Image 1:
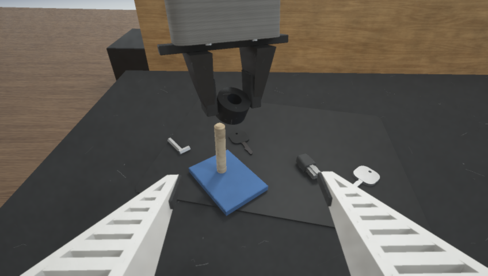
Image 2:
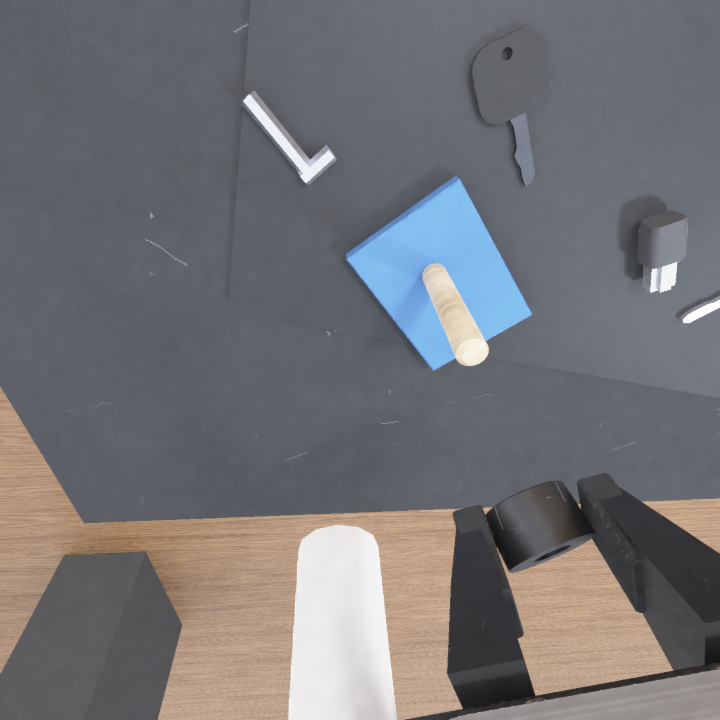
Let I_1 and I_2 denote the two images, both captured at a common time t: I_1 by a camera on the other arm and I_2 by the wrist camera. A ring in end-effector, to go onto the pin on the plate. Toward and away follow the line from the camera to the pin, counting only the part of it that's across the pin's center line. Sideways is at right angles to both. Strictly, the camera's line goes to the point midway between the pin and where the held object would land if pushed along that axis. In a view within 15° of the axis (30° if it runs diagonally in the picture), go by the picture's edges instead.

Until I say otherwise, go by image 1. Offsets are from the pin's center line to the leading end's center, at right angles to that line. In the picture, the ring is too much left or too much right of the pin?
Too much right
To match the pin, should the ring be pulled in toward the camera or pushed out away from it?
Pushed out
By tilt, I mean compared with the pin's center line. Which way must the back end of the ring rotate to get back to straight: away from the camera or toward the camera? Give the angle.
Away from the camera, 16°
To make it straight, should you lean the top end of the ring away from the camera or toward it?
away
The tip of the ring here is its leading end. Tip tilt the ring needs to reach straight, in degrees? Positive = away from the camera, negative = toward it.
-16°
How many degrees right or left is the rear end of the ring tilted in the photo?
14° right.
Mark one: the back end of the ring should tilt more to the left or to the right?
left
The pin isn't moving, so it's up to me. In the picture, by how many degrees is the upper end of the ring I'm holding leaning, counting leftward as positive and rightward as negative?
-14°
